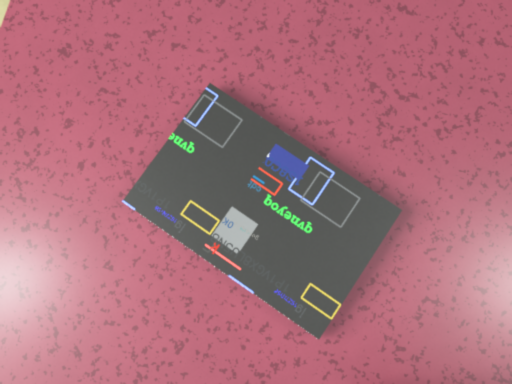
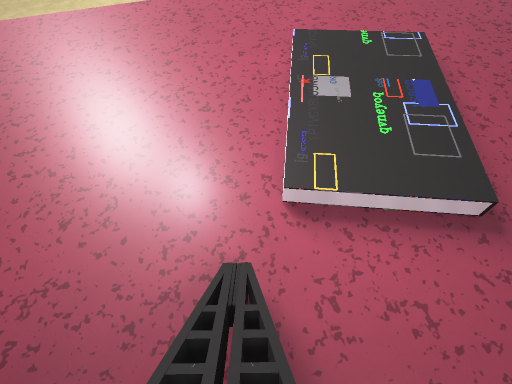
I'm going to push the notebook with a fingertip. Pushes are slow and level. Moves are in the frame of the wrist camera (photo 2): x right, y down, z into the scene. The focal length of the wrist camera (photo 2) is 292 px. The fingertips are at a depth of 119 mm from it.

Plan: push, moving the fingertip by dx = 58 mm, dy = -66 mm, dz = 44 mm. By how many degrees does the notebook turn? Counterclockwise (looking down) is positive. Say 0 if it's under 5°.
0
